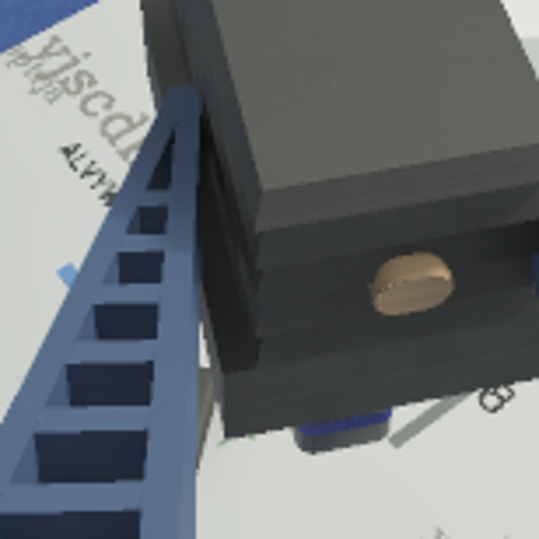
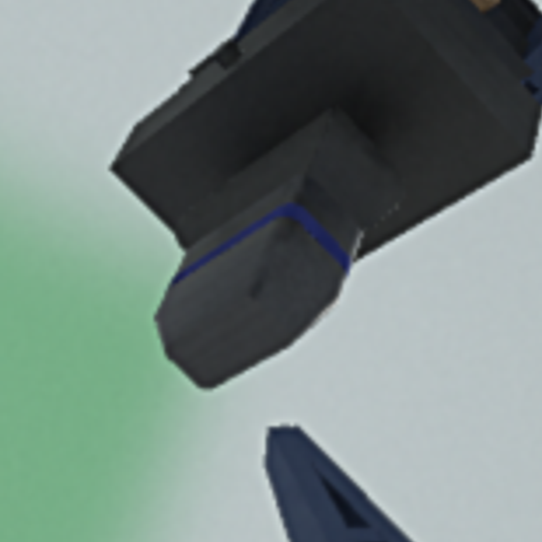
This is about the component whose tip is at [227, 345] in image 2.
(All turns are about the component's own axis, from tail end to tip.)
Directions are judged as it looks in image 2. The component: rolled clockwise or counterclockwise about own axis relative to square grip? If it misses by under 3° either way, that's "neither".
clockwise

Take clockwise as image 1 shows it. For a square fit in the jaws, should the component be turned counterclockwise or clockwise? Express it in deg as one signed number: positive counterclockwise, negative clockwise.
-11

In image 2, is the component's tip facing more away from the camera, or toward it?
toward
